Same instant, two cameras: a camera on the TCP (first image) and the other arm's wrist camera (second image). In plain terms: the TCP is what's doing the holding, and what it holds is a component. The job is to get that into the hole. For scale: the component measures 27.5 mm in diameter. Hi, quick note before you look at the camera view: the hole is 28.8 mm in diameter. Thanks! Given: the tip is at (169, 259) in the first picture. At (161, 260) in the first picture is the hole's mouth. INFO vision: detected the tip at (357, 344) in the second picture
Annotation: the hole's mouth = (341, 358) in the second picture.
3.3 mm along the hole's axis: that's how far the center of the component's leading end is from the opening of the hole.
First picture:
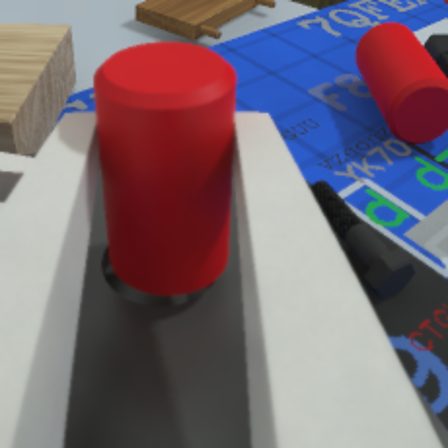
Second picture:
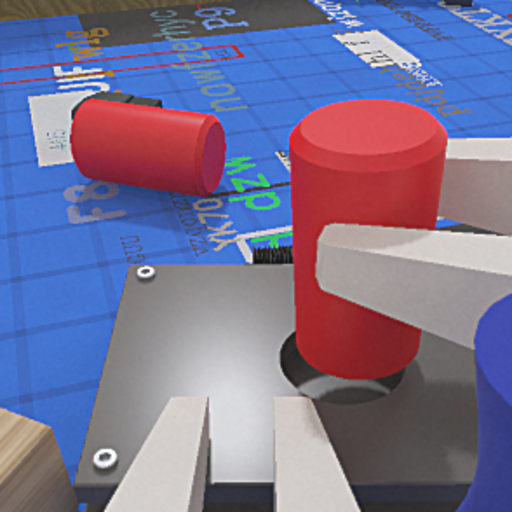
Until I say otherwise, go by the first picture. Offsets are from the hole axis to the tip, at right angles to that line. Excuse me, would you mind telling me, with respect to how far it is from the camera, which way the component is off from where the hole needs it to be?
Too near the camera
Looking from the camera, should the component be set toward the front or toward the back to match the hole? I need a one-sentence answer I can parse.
It should be set toward the back.
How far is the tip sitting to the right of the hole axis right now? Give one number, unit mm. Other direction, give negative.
1.9
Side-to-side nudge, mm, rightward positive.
-1.9 mm
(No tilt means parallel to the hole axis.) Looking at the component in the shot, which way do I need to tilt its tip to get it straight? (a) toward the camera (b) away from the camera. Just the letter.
b
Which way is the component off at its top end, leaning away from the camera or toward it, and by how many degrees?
Away from the camera, 4°
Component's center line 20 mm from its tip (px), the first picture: (167, 191)
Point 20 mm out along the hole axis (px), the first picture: (158, 198)
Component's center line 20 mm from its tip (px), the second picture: (360, 269)
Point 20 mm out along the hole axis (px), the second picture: (349, 287)
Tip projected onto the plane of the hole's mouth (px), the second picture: (355, 355)
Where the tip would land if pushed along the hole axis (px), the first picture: (169, 269)
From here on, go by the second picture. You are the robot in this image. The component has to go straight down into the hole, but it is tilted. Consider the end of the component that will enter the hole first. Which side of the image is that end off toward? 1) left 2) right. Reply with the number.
2
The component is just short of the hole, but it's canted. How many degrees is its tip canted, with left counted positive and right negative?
-4°
